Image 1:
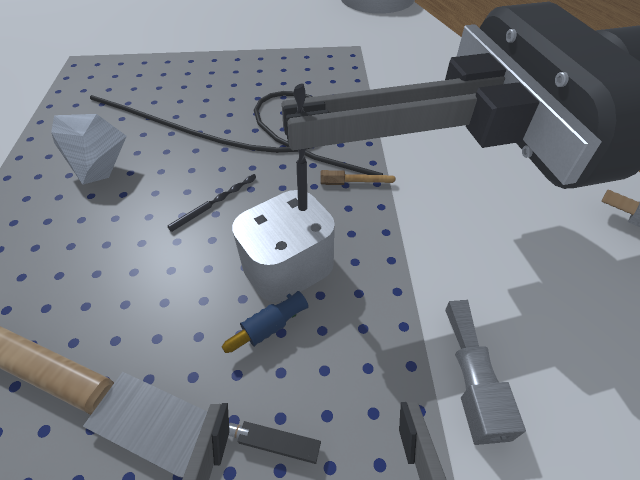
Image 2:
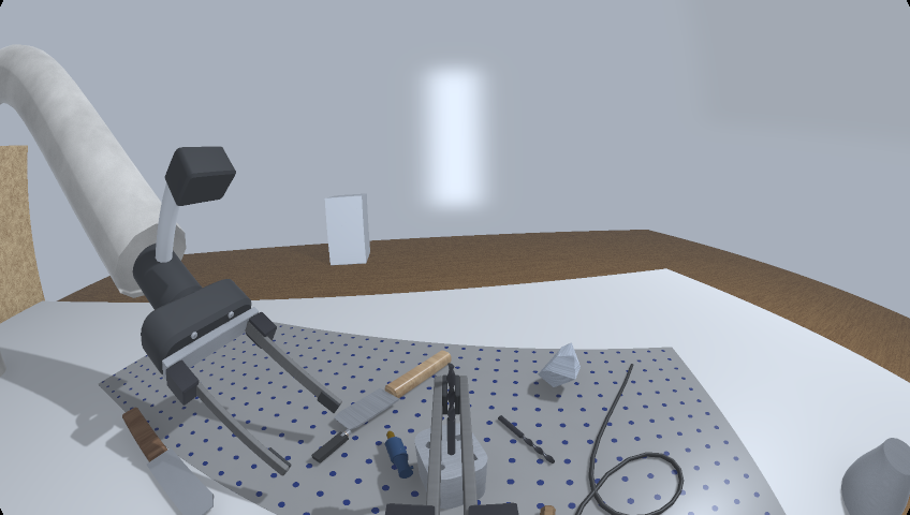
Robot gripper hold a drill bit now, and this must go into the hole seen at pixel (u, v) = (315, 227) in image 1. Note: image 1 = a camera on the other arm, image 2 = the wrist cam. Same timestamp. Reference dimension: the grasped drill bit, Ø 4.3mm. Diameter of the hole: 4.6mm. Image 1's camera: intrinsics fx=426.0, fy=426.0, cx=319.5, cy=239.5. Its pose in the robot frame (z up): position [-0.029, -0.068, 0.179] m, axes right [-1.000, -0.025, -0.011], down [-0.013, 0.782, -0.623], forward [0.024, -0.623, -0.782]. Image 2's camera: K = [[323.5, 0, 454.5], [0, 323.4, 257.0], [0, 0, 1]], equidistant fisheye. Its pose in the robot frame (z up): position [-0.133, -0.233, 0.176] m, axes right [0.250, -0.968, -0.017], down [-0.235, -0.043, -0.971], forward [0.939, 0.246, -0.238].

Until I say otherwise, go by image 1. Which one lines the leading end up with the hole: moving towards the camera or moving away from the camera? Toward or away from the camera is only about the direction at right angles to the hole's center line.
towards

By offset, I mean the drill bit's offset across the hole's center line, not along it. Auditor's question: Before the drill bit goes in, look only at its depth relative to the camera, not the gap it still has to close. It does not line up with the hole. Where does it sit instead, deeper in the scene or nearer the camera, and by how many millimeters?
Deeper in the scene, 5.2 mm
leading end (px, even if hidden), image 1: (302, 208)
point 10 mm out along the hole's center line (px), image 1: (315, 212)
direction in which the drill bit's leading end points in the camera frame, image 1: [-0.01, 0.64, 0.77]
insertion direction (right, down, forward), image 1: [0.01, 0.62, 0.78]
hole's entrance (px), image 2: (440, 467)
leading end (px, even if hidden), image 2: (451, 452)
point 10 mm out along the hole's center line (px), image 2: (439, 455)
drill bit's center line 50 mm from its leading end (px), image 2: (451, 382)
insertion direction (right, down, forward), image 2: [0.02, 0.97, 0.24]
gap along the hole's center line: 7.4 mm
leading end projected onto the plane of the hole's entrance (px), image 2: (451, 461)
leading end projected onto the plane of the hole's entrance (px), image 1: (303, 219)
